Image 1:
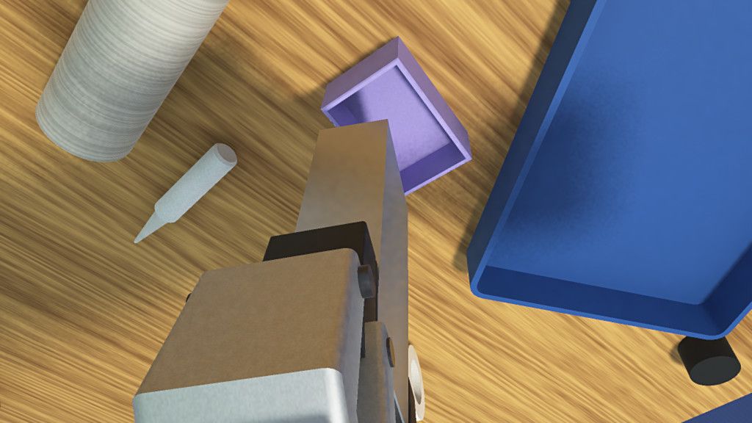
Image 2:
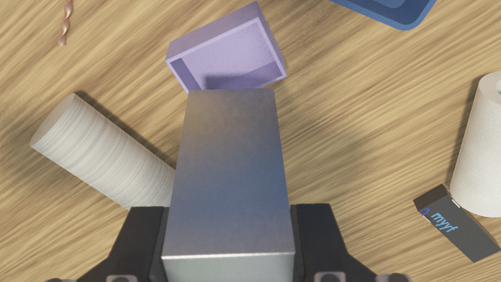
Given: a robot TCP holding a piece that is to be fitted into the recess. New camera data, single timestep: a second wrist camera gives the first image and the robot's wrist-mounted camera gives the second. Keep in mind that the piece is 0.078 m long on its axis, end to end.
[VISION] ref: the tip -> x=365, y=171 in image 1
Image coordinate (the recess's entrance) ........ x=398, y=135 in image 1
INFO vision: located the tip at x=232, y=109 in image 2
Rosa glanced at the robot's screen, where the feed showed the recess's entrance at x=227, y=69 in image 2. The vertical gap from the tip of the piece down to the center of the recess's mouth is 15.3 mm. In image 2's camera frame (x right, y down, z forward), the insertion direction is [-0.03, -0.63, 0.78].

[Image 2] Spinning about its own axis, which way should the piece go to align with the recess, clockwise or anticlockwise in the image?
It should go anticlockwise.

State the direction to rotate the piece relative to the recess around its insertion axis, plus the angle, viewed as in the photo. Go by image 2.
counterclockwise, 24°

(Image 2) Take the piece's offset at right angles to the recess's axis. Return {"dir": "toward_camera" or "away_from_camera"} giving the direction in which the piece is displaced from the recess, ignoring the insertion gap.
{"dir": "away_from_camera"}

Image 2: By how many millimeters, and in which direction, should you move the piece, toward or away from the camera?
10 mm toward the camera

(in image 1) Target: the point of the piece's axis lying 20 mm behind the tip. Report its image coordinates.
x=361, y=211

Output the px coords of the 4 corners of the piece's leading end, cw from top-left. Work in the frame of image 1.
x=319, y=129, x=387, y=118, x=408, y=209, x=346, y=218

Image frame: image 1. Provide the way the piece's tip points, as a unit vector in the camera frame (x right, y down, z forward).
[0.04, -0.61, 0.79]

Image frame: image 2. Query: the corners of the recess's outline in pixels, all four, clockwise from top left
x=169, y=62, x=256, y=22, x=282, y=75, x=201, y=110

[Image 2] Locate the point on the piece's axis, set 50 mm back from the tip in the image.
x=231, y=199

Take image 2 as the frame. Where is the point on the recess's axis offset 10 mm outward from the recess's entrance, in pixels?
x=226, y=81

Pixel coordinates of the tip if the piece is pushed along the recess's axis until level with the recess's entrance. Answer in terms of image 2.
x=232, y=89

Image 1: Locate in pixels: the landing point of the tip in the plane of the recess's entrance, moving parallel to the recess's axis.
x=368, y=145

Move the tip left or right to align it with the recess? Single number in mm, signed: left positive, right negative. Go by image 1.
-9
